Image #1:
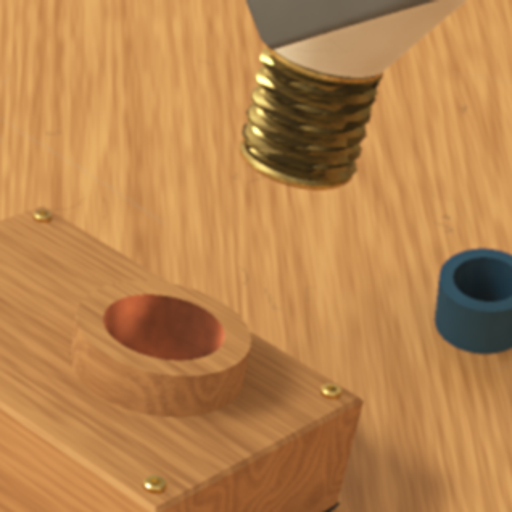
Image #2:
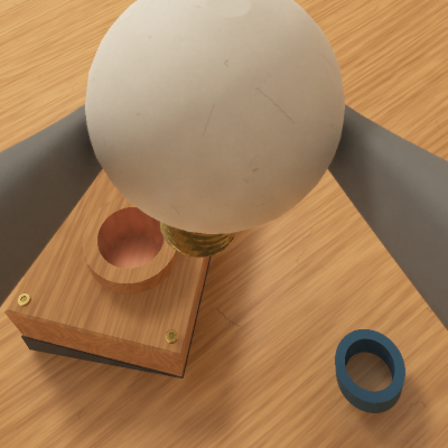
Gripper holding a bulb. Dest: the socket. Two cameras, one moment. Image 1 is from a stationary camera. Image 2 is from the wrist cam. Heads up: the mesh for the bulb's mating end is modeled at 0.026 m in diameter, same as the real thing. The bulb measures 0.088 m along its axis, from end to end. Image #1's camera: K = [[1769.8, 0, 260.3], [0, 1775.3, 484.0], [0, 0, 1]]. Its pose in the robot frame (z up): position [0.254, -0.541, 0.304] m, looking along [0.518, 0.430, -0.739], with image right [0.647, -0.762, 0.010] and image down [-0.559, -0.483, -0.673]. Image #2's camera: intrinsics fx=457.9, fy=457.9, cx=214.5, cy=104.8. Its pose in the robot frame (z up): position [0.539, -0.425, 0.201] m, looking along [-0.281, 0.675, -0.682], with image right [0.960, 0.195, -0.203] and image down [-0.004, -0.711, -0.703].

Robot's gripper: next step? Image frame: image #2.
Tilt the bulb's rear end 2° away from the camera, pivoting on its leading end. Move the bulb 24 mm left and 14 mm away from the camera. Then slide it straight in.
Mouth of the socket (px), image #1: x=164, y=326
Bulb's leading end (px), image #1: x=295, y=163
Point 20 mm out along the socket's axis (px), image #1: x=179, y=244
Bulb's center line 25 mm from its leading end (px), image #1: x=324, y=53
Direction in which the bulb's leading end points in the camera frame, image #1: [-0.23, 0.79, 0.56]
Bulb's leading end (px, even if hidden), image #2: x=199, y=221
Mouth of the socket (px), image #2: x=131, y=236
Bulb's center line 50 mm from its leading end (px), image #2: x=211, y=129
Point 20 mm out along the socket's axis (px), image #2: x=127, y=210
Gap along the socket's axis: 34 mm
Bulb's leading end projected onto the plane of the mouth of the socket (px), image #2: x=196, y=265
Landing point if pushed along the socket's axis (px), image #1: x=265, y=301
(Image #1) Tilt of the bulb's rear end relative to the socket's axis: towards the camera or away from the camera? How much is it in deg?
Away, 1°
